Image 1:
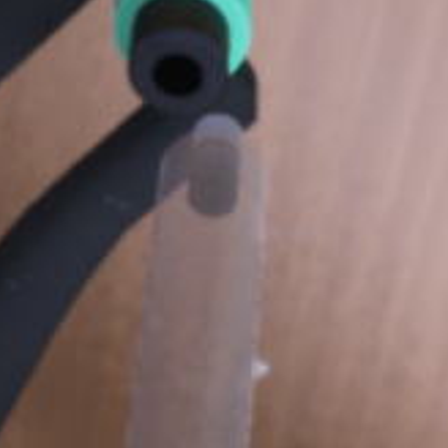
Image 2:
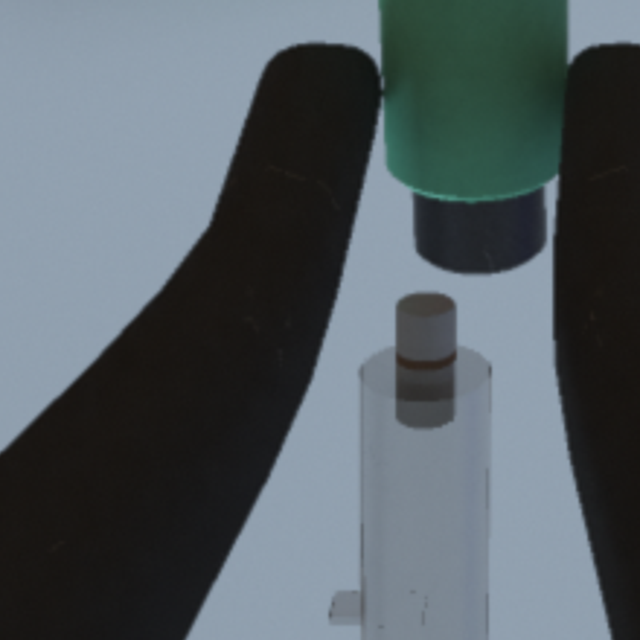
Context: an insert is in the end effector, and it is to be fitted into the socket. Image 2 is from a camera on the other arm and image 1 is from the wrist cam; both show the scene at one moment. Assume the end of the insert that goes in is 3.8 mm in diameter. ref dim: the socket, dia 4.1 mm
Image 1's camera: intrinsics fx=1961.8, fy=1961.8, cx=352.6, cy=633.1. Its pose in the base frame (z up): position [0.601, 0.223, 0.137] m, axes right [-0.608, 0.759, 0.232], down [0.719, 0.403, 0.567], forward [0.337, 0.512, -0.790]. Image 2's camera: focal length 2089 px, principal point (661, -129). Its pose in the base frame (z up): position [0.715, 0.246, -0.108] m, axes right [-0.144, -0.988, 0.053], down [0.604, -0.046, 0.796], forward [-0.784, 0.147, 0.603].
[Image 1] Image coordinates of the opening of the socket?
(177, 75)
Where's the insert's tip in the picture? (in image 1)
(218, 132)
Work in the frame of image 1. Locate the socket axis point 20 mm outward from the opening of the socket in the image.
(165, 241)
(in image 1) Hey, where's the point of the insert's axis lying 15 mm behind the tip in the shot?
(205, 269)
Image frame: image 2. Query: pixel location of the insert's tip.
(425, 304)
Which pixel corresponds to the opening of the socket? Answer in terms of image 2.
(480, 246)
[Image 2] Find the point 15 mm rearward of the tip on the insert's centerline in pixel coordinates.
(424, 521)
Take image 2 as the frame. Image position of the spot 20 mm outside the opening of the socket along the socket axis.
(488, 528)
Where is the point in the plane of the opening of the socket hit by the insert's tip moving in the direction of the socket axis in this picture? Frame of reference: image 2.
(423, 237)
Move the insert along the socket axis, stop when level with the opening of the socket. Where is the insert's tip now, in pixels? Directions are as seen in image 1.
(220, 96)
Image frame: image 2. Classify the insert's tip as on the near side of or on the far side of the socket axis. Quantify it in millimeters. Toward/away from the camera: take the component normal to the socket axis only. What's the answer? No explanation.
2 mm to the far side
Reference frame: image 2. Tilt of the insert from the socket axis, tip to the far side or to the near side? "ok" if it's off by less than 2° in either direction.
Far side
